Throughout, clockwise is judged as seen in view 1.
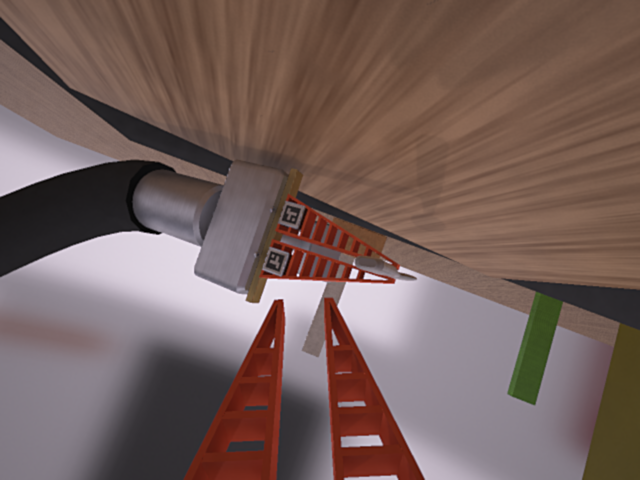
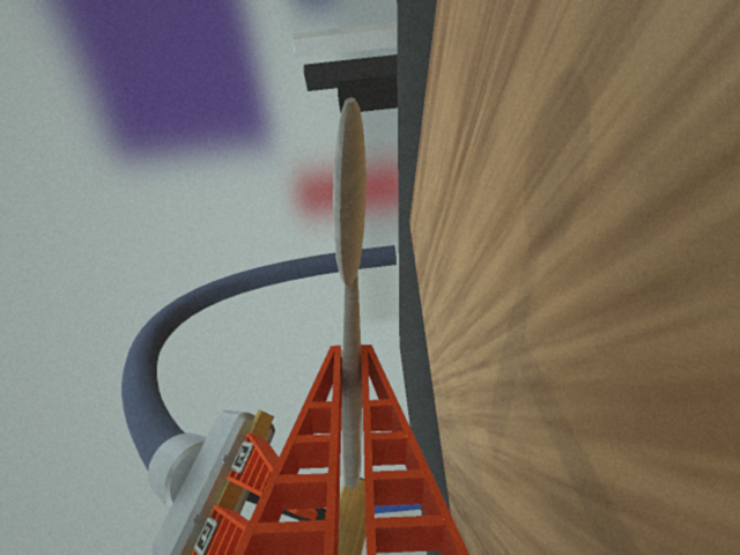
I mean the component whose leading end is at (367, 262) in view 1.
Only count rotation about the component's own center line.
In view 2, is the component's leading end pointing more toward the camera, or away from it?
Away

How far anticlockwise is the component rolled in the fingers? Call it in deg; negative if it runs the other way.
8

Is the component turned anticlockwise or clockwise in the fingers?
Anticlockwise
